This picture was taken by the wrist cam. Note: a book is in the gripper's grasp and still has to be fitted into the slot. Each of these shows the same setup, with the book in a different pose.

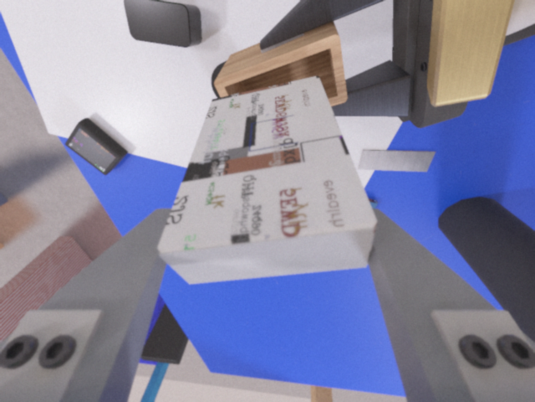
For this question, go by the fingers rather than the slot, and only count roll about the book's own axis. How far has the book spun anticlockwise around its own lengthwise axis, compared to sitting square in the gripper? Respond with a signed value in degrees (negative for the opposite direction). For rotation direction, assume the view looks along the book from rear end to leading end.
+12
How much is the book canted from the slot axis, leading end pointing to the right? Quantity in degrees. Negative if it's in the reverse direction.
-5
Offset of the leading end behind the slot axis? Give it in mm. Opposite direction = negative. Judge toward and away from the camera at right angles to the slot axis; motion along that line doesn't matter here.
+4.6

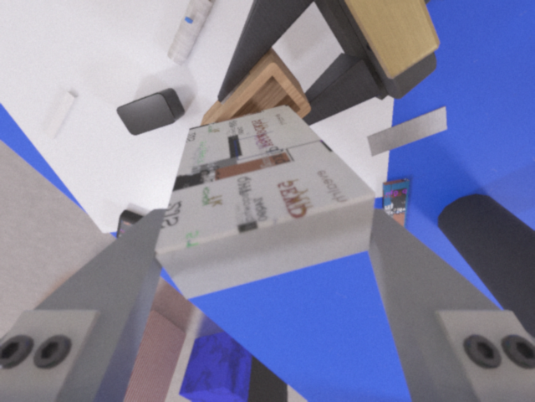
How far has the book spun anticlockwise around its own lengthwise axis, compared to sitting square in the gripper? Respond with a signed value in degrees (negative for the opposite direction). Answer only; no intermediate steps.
+11
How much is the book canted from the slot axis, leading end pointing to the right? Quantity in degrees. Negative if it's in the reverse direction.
-7
